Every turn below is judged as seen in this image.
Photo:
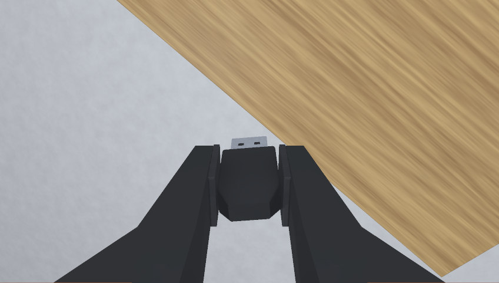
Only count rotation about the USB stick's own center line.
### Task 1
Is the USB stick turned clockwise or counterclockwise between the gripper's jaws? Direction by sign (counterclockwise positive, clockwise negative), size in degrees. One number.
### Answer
+4.8
